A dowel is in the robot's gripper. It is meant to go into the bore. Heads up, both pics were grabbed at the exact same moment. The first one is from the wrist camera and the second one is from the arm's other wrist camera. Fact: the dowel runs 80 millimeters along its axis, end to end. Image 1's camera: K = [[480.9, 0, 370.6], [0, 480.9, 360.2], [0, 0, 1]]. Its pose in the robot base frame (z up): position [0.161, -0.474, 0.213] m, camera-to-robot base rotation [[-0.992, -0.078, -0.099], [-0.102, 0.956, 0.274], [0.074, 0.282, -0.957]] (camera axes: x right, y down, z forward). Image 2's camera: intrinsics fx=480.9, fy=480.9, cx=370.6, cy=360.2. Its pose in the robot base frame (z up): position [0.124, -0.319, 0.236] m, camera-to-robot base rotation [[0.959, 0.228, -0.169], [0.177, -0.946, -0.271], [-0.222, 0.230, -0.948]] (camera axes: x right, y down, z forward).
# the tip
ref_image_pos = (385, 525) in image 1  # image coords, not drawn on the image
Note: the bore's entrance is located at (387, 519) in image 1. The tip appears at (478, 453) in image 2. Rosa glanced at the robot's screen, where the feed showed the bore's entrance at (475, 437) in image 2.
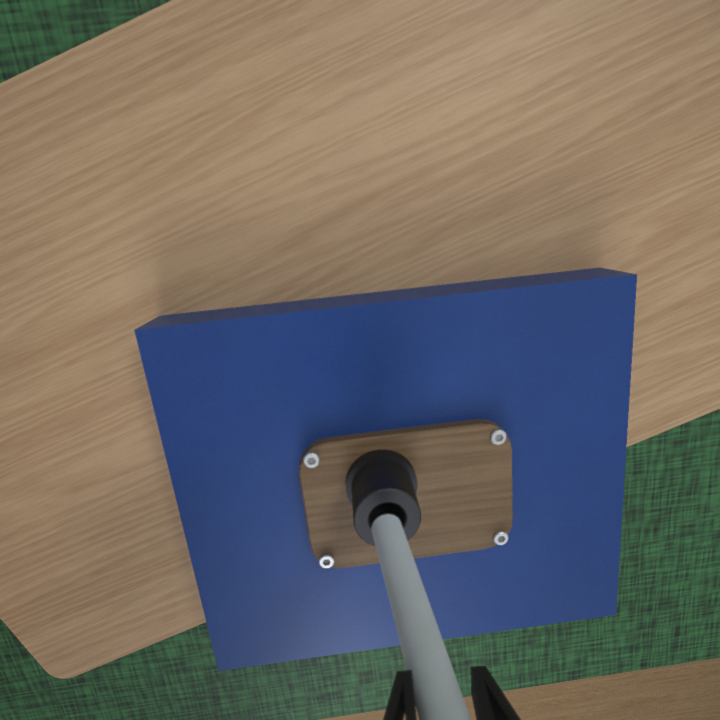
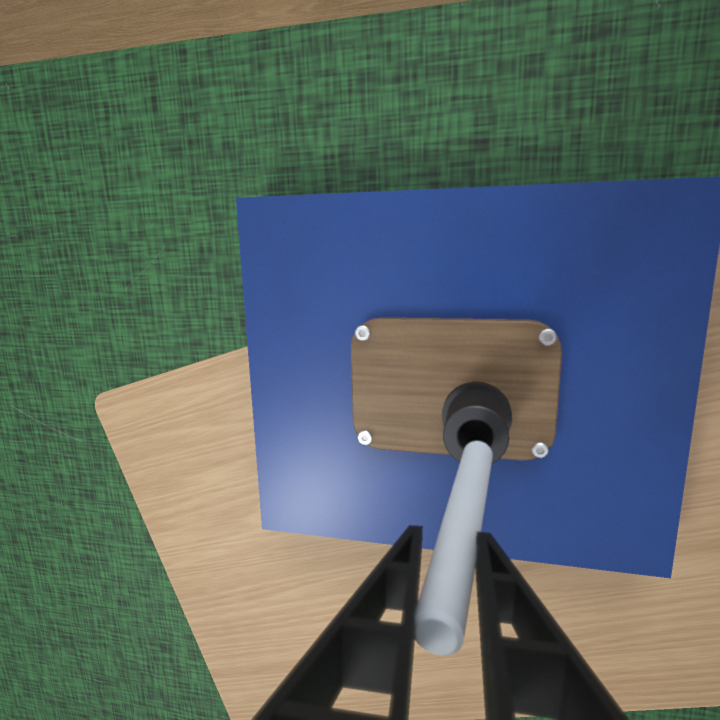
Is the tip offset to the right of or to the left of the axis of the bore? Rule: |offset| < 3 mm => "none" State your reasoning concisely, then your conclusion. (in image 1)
Tip at (385, 525), bore at (387, 519)
Gap along the axis ≈ 6.8 mm
Pushed straight in, it lands at (383, 512)
Its miss has a component of 2.7 px to the left
Scale that way ≈ 3.08 px/mm
Offset = 2.7 / 3.08 = 0.9 mm
=> none
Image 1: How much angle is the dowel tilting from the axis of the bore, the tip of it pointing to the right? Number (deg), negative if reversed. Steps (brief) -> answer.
Tip at (385, 525)
50 mm back along its center line: (428, 667)
If it were straight, that would be at (410, 670)
The difference has a component of 18.8 px to the right
At about 4.74 px/mm, that's 18.8 / 4.74 = 4.0 mm
Its back end leans asin(4.0 / 50) = 5° that way, so its tip points to the left
=> -5
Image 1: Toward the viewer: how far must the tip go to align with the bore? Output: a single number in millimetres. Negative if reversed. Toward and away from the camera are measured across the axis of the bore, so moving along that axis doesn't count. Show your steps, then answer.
Image 1: tip at (385, 525), bore at (387, 519)
Image 2: tip at (478, 453), bore at (475, 437)
Let g be the gap along the axis, d the offset away from image 1's camera, and s the offset to the right in image 1
s ≈ -0.9 mm
In image 1 it looks 1.6 mm out along the axis: 0.58 g + 0.82 d = 1.6
In image 2 it looks 5.1 mm out along the axis: 0.38 g - 0.92 d + 0.06 s = 5.1
Solving: g = 6.7 mm, d = -2.8 mm
=> -2.8
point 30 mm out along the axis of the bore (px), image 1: (399, 587)
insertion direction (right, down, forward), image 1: [-0.07, -0.28, 0.96]
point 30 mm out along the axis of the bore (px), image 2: (473, 477)
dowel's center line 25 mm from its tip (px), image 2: (470, 489)
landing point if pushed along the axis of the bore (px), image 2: (478, 445)
